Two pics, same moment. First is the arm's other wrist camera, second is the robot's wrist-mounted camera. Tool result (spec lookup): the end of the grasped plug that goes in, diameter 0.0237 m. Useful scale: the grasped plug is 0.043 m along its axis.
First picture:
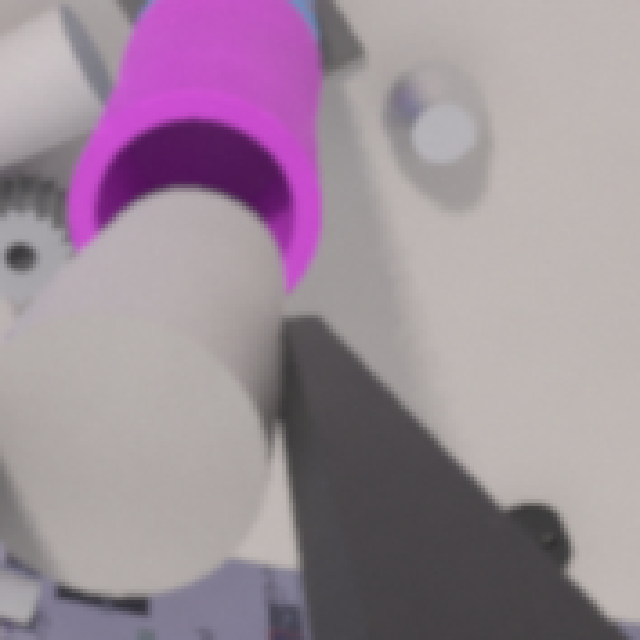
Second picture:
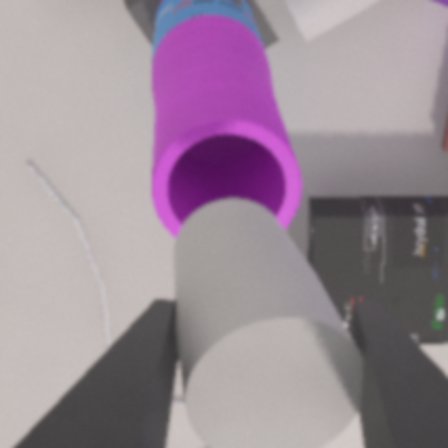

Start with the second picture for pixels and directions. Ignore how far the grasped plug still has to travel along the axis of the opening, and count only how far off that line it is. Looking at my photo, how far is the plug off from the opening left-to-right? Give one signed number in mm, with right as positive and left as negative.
-1.0 mm
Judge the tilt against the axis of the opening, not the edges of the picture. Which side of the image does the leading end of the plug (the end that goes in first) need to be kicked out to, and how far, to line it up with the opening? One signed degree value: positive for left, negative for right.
-5°
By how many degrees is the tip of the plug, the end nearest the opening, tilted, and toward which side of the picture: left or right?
5° to the left
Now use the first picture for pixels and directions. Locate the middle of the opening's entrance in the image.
[194, 215]
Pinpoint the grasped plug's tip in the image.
[189, 280]
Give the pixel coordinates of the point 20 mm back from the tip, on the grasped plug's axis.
[157, 352]
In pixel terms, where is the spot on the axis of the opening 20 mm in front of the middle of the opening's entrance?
[183, 271]
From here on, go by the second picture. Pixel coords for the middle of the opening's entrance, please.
[226, 189]
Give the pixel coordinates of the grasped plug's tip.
[229, 249]
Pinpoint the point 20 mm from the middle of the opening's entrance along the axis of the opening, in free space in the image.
[233, 235]
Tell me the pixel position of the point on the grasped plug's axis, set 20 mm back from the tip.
[249, 308]
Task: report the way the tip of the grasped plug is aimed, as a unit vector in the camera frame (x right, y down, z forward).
[-0.18, -0.29, 0.94]
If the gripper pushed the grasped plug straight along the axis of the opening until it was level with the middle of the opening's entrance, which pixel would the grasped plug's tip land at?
[222, 192]
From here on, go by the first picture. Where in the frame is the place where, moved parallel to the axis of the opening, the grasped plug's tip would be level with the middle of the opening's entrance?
[202, 211]
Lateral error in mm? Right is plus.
0.8 mm
